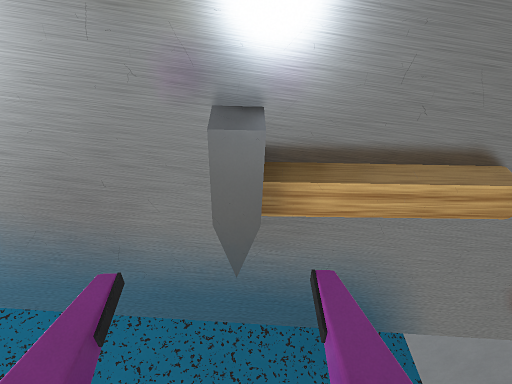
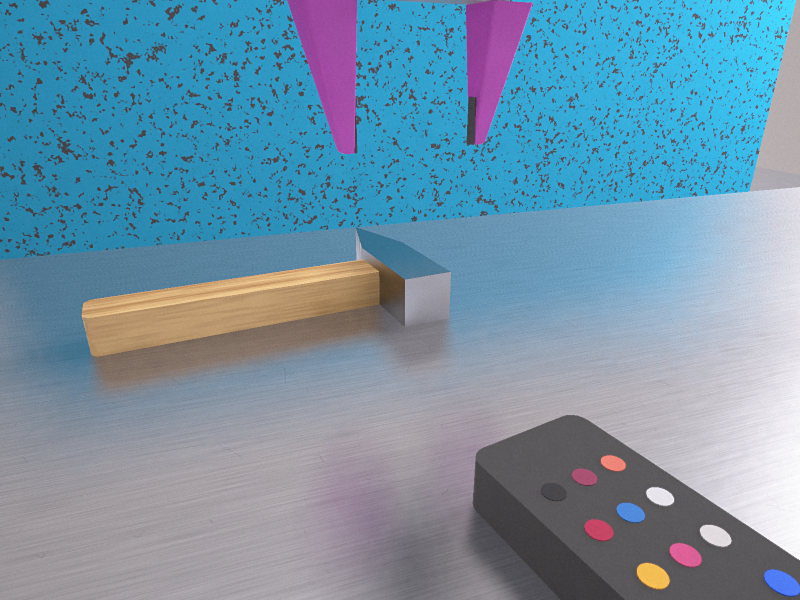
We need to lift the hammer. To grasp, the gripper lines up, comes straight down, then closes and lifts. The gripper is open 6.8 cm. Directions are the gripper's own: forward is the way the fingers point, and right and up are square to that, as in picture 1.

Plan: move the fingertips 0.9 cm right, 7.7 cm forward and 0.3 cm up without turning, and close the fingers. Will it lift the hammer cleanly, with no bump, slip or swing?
Yes.

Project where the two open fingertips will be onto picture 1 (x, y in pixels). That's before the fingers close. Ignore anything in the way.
(179, 158) and (306, 157)

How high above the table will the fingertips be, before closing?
1.1 cm

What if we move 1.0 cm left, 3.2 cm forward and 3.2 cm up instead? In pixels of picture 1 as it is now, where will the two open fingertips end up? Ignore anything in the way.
(102, 155) and (280, 153)

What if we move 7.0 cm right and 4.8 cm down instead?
(303, 343) and (453, 340)

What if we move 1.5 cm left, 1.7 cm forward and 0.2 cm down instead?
(100, 247) and (268, 245)

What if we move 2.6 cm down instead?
(137, 319) and (304, 315)

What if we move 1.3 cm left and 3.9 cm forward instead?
(119, 208) and (269, 206)

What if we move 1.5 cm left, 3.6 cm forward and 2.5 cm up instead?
(96, 166) and (266, 164)

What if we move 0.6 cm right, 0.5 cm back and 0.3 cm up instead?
(135, 283) and (331, 279)
